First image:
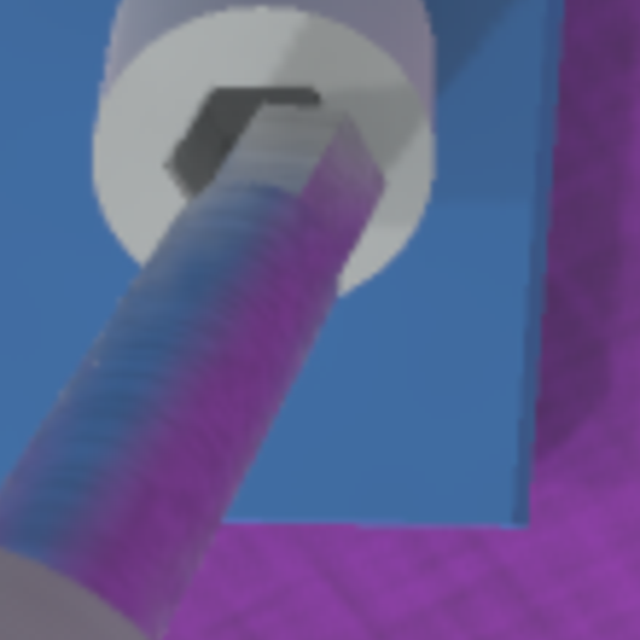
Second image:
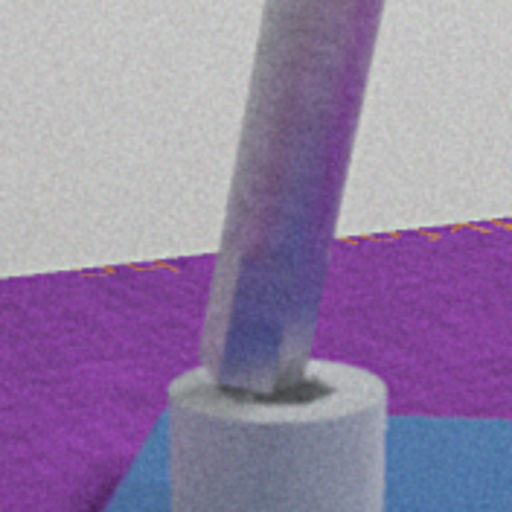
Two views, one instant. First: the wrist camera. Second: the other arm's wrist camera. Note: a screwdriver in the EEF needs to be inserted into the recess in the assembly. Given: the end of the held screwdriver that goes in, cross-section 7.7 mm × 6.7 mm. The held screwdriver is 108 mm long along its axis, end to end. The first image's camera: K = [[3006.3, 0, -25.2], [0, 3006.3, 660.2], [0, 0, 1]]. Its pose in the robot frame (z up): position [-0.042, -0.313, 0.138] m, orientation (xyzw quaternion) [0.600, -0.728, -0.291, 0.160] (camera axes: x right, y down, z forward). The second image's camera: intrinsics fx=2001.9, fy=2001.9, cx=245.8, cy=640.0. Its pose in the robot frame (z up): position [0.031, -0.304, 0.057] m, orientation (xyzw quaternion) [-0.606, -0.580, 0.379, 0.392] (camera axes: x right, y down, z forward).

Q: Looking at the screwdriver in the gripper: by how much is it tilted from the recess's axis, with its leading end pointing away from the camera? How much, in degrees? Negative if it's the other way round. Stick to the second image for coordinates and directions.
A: 7
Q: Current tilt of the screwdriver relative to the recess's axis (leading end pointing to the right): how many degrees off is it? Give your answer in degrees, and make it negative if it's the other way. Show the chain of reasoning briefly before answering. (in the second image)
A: Leading end at [249, 376]
20 mm back along its center line: [304, 103]
If it were straight, that would be at [248, 91]
The difference has a component of 55.9 px to the right
At about 14.89 px/mm, that's 55.9 / 14.89 = 3.8 mm
Its rear end leans asin(3.8 / 20) = 11° that way, so its leading end points to the left
So: -11
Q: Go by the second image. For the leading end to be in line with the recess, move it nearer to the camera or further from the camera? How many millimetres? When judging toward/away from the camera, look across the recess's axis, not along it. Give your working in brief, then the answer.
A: The second image: leading end at [249, 376], recess at [277, 388]
The first image: leading end at [305, 172], recess at [261, 163]
Let g be the gap along the axis, d the offset away from the second image's camera, and s the offset to the right in the second image
s ≈ -2.0 mm
In the second image it looks 0.8 mm out along the axis: 0.96 g + 0.29 d = 0.8
In the first image it looks 0.3 mm out along the axis: 0.48 g + 0.86 d + 0.17 s = 0.3
Solving: g = 0.7 mm, d = 0.3 mm
So: nearer, 0.3 mm
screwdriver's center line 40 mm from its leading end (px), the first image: [41, 629]
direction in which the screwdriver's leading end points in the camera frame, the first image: [0.32, -0.52, 0.79]
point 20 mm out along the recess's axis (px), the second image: [277, 103]
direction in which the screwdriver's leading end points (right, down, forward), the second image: [-0.18, 0.84, 0.50]
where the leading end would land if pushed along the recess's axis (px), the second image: [249, 388]
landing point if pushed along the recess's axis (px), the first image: [306, 163]
